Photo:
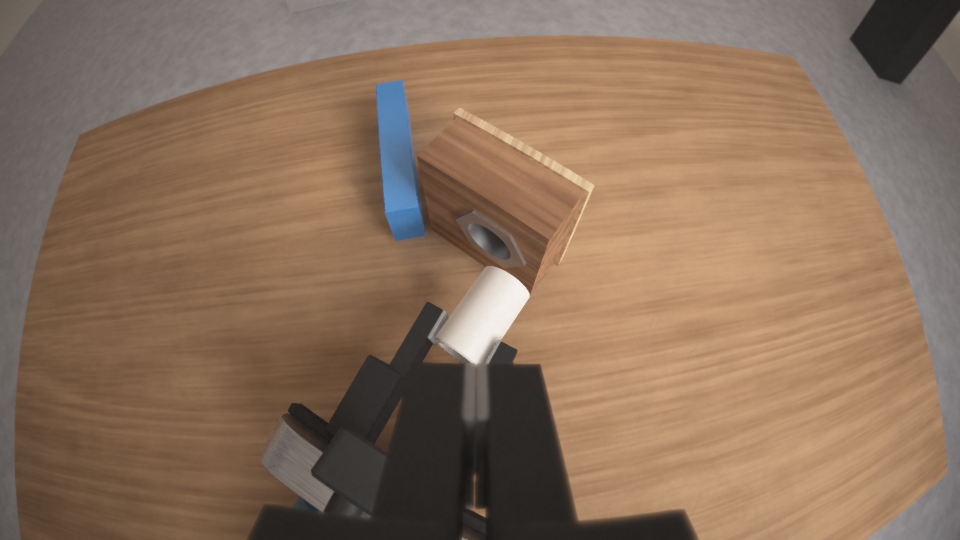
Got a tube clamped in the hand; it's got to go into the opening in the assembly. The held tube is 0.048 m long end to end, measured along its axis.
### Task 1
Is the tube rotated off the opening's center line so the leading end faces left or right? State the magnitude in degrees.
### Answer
3° left
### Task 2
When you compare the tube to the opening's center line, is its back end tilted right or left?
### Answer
Right
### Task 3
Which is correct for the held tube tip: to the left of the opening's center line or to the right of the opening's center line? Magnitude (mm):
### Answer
21.9 mm right
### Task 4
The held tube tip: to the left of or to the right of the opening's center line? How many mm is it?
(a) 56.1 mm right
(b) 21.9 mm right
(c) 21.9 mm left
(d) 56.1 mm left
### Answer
b
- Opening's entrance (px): x=489, y=242
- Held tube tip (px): x=506, y=283
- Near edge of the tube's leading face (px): x=513, y=276
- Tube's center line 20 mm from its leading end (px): x=486, y=312
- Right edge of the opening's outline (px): x=509, y=258
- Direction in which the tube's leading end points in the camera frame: [0.56, -0.77, 0.32]
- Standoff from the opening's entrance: 13.1 mm
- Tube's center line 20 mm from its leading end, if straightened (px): x=485, y=311
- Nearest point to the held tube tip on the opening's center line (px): x=475, y=259
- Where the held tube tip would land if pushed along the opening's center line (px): x=520, y=265
